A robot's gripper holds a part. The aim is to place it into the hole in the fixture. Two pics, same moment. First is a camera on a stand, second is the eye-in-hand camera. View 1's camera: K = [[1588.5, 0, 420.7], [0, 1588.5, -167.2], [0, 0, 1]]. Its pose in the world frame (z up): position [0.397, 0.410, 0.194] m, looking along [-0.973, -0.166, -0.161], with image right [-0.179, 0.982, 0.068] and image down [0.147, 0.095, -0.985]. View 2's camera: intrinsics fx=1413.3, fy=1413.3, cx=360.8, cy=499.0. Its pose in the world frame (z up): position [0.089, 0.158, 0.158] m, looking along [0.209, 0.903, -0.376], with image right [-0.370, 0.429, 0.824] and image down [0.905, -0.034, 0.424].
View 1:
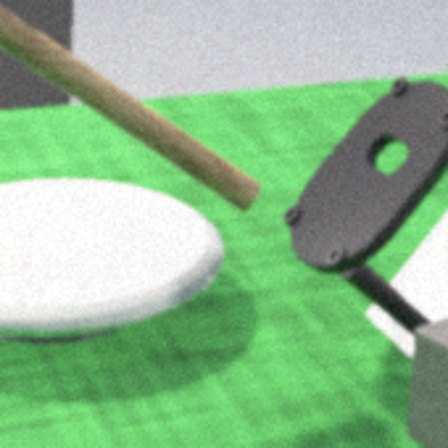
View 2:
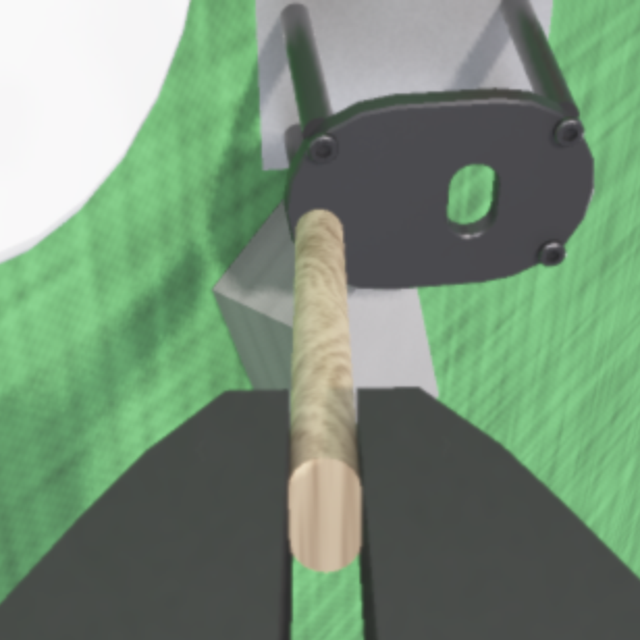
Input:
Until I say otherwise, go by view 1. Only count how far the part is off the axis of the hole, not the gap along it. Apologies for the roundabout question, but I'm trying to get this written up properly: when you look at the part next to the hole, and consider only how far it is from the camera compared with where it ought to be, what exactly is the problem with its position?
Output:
It's too far from the camera

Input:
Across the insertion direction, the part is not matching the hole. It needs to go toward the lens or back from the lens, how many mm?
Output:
Toward the lens, 4.8 mm.

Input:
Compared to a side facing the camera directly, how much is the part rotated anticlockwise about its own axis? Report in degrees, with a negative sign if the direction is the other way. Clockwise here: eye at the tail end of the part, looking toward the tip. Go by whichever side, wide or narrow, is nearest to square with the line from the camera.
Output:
-4

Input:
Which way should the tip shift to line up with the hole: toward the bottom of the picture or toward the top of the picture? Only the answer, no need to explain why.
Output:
Up

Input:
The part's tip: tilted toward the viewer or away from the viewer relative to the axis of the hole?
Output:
Toward

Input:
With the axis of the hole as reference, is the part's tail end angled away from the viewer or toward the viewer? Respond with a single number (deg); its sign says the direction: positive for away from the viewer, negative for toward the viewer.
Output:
19
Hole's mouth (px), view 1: [386, 153]
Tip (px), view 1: [250, 196]
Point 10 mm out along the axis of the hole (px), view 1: [356, 126]
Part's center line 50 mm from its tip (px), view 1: [45, 57]
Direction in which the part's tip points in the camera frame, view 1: [0.79, 0.59, 0.18]
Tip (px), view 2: [319, 251]
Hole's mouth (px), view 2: [472, 201]
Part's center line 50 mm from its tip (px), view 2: [322, 401]
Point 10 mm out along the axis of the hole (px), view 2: [486, 243]
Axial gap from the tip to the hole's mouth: 15.6 mm
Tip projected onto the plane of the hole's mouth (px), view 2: [306, 184]
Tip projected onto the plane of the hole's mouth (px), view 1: [299, 237]

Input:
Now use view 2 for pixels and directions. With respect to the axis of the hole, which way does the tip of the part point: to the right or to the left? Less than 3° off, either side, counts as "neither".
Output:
neither
